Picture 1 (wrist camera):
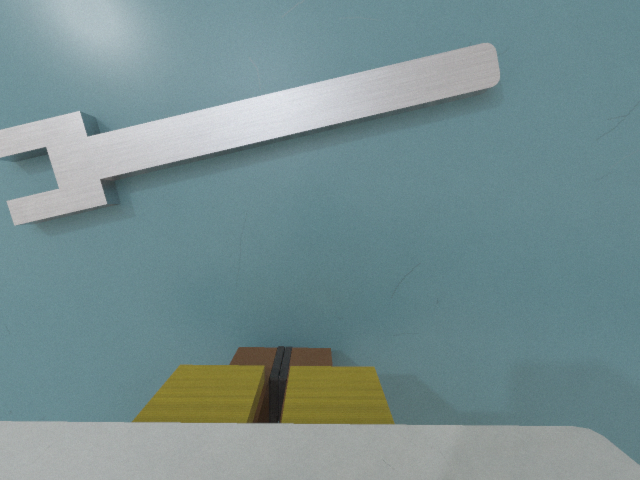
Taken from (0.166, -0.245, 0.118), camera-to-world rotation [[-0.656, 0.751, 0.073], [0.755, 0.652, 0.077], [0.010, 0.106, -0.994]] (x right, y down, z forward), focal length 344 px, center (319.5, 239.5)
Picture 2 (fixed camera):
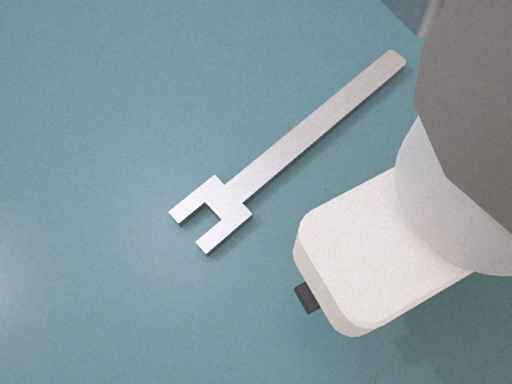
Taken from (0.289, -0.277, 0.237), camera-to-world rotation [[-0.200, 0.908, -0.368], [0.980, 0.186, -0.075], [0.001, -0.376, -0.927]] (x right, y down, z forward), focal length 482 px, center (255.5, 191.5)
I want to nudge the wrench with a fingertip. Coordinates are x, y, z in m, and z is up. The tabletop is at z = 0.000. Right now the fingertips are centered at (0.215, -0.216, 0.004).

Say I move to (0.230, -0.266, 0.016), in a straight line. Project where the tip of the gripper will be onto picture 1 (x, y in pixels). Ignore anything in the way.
(124, 316)

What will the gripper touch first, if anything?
Nothing
